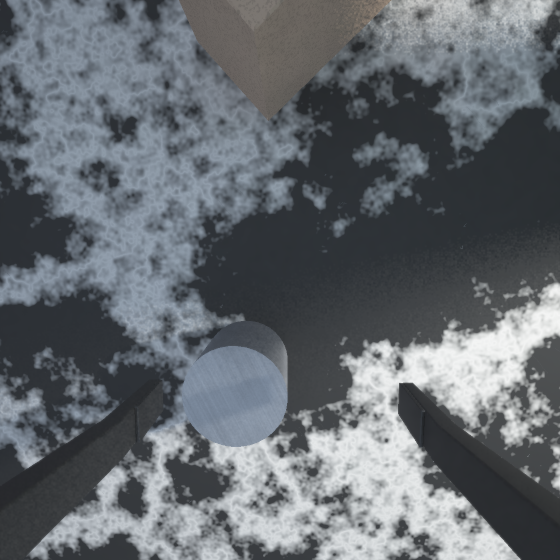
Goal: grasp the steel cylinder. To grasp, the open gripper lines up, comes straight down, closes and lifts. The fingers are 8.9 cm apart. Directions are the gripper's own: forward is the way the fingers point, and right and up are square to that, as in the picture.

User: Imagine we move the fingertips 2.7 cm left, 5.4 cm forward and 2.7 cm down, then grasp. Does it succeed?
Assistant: Yes.

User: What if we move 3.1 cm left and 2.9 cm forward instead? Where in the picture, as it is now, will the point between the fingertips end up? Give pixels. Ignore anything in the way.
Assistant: [215, 366]

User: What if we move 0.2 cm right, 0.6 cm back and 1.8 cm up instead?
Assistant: [284, 355]

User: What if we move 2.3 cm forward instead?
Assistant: [280, 372]

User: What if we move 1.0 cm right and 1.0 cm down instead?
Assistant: [304, 421]

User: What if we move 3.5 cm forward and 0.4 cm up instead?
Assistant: [281, 353]

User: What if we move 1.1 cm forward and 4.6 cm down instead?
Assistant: [280, 488]
